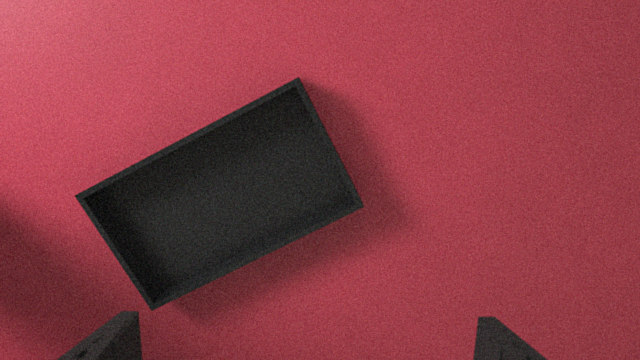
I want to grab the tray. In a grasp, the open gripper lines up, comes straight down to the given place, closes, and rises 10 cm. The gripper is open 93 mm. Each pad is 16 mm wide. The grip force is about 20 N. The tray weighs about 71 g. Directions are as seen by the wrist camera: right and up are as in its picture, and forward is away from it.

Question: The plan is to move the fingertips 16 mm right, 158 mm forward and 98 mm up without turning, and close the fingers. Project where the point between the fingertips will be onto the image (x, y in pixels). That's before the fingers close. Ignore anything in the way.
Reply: (340, 95)

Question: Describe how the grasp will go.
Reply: A finger hits the tray on the way in.

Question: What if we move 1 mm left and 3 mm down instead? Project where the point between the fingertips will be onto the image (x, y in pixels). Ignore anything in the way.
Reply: (306, 350)

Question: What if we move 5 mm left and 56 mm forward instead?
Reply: (299, 288)
